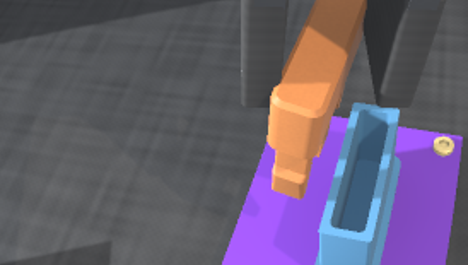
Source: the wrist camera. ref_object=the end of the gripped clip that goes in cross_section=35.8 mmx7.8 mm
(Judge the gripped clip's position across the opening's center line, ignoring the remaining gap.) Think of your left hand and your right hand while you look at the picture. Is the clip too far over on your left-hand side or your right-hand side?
It's too far over on the left-hand side.
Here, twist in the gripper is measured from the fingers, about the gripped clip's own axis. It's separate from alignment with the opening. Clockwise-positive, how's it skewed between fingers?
+22.2°
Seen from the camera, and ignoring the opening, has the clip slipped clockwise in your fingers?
Yes
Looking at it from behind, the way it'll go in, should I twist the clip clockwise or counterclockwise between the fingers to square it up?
counterclockwise
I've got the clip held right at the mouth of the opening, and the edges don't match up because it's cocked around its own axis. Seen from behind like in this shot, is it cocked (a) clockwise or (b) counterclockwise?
a
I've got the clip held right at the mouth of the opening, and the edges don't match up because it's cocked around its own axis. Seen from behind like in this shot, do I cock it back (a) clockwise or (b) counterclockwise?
b
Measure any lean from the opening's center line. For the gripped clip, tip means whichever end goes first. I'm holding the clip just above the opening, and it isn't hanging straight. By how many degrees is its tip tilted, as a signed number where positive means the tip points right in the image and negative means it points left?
-7.8°
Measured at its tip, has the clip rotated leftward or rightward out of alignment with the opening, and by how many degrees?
Leftward, 7.8°
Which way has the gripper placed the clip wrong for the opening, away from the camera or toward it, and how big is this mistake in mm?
Away from the camera, 5.8 mm.
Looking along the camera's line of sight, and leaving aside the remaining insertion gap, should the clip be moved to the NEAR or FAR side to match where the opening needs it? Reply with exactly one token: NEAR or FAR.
NEAR
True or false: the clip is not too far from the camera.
False
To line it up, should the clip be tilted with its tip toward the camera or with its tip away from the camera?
Tilt it 3.7° with its tip toward the camera.
